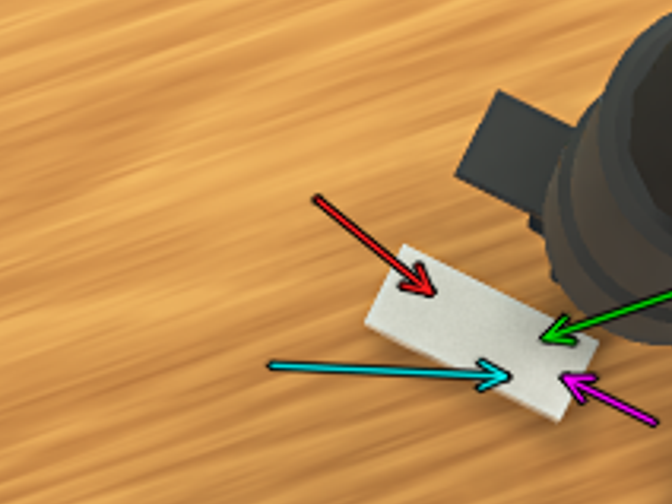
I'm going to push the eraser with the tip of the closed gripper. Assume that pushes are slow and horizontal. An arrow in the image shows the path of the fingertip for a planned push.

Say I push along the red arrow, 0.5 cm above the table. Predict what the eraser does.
It slides along with almost no turn.
